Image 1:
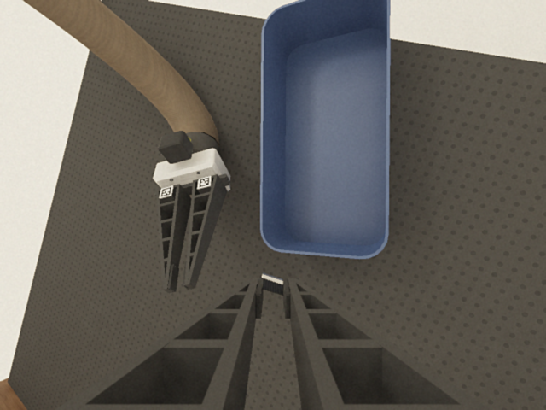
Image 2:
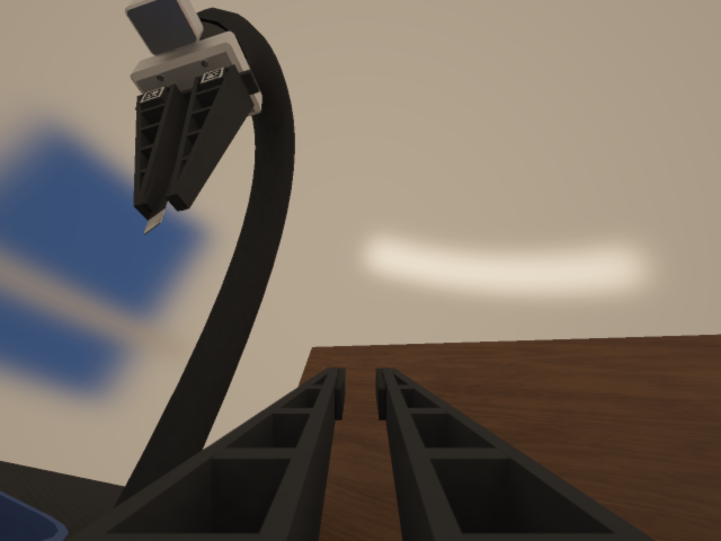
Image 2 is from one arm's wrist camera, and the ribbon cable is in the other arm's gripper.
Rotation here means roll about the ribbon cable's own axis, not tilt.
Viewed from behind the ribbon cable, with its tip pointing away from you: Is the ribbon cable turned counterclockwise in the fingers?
no
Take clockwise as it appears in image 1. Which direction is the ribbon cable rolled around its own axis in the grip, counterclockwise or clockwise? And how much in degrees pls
18° clockwise
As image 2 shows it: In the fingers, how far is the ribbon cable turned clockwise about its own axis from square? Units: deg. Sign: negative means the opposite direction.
-18
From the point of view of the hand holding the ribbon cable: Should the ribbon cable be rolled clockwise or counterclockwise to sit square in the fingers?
counterclockwise
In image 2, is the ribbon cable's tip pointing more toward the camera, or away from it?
toward
